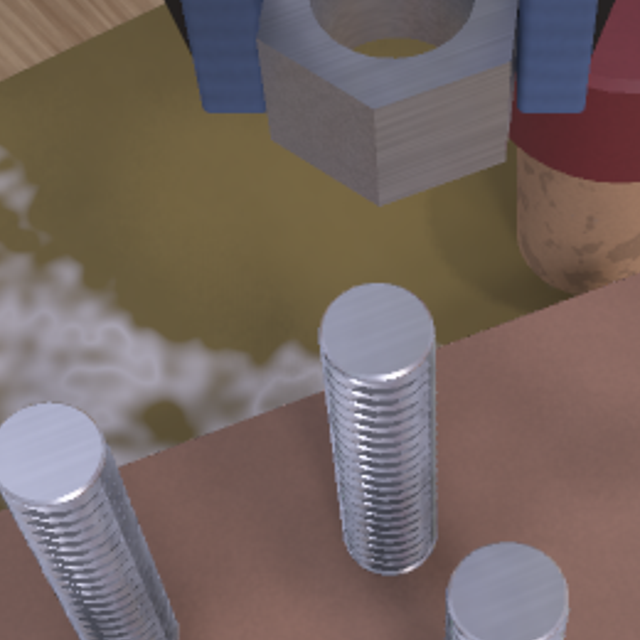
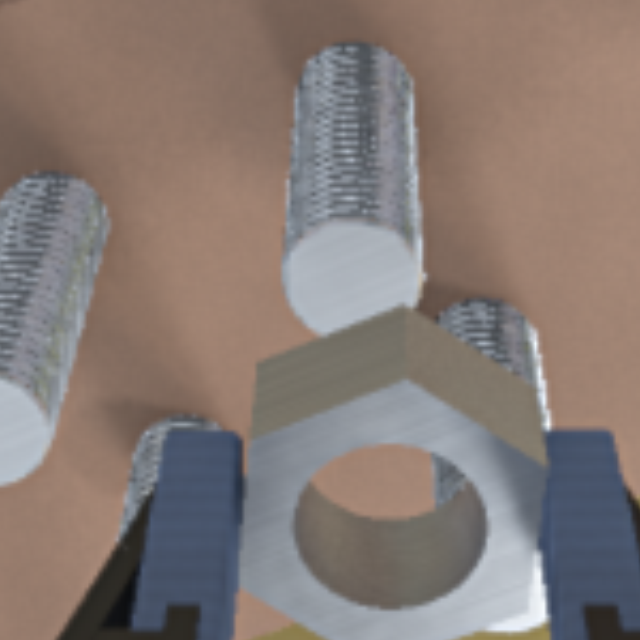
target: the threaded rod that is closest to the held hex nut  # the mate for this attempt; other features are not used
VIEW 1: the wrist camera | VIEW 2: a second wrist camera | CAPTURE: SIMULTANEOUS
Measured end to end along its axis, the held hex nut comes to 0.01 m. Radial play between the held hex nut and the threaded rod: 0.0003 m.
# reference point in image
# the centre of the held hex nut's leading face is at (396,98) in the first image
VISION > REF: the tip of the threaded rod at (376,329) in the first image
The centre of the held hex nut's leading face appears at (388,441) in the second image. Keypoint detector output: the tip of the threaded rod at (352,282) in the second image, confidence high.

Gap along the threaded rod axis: 27.0 mm
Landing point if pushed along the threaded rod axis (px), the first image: (403,312)
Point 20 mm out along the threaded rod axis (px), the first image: (367,181)
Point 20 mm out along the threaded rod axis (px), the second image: (350,412)
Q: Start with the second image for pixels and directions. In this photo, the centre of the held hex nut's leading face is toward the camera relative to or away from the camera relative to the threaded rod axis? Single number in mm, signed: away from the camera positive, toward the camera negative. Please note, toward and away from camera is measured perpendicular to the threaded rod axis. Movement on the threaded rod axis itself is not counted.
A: -2.0
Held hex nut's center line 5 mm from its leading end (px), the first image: (394,48)
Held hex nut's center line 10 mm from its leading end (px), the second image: (390,526)
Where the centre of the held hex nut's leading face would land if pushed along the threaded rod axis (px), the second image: (384,261)
